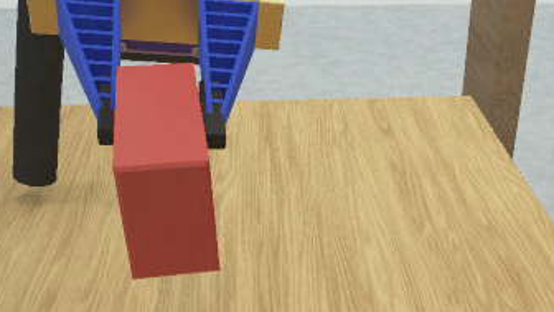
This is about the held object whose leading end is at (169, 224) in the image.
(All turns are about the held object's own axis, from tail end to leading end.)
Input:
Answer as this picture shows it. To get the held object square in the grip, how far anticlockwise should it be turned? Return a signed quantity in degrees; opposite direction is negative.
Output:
-7
